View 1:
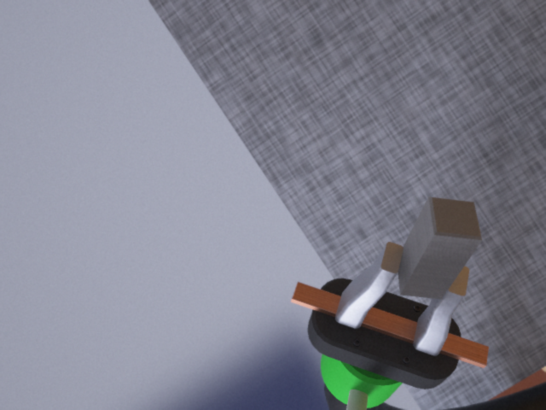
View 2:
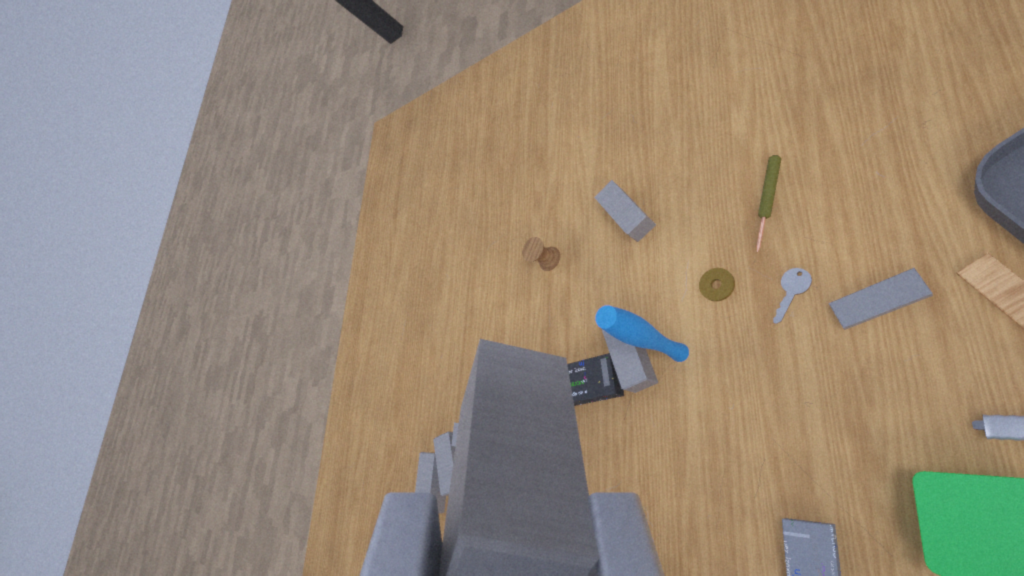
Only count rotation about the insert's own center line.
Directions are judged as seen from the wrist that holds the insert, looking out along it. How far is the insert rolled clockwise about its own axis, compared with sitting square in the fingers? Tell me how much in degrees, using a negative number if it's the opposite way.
+14.8
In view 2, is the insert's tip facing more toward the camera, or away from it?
Away
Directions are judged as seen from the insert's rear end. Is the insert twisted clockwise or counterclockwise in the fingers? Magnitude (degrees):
14.8 degrees clockwise
